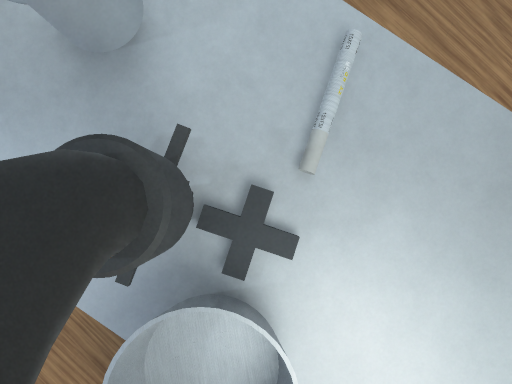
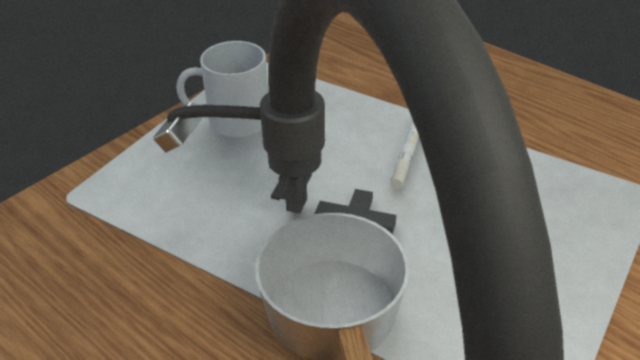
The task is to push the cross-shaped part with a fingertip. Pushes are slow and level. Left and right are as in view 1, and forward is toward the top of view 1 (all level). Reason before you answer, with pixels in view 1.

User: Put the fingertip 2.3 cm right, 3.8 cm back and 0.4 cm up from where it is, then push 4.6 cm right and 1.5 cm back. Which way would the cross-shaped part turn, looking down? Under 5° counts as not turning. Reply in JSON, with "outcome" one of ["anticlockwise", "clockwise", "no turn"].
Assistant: Center of mass: [248, 231]
Path: [199, 244] to [248, 261]
Looking along the push, its line passes 2.5 cm right of the center of mass.
Pushing on the right turns it counterclockwise.
Answer: {"outcome": "anticlockwise"}
